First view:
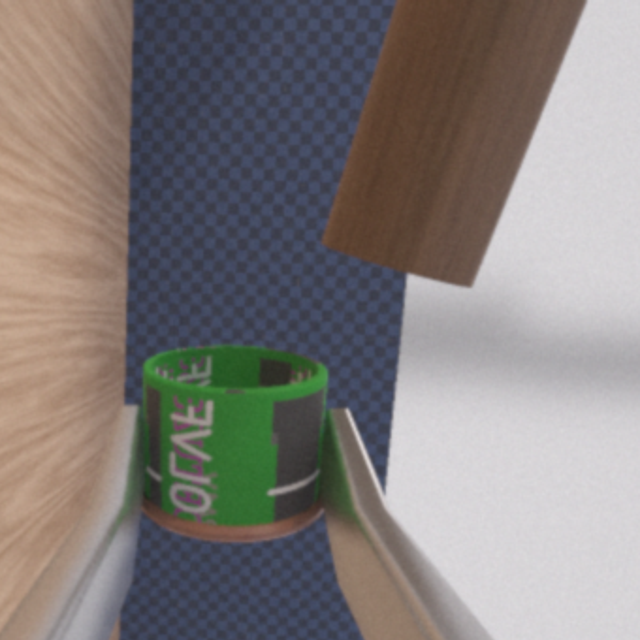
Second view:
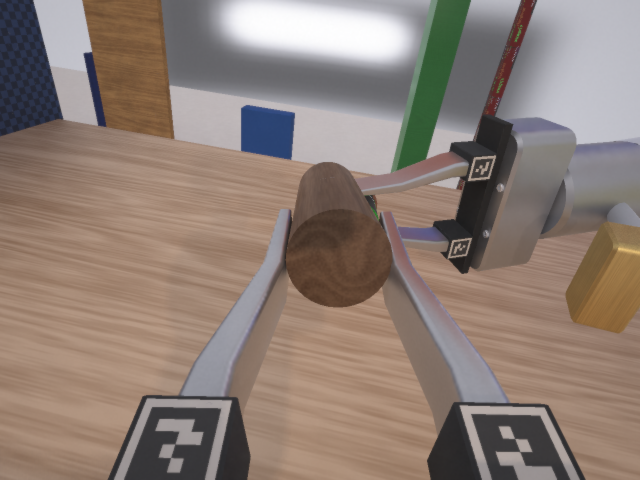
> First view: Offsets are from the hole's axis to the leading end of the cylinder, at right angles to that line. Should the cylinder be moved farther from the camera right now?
No

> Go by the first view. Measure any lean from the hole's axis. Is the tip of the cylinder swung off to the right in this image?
No.

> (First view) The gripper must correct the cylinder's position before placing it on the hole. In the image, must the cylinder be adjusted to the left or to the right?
To the left

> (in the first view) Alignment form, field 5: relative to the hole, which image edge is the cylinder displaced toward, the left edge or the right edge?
Right edge

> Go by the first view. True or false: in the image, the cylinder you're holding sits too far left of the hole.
False
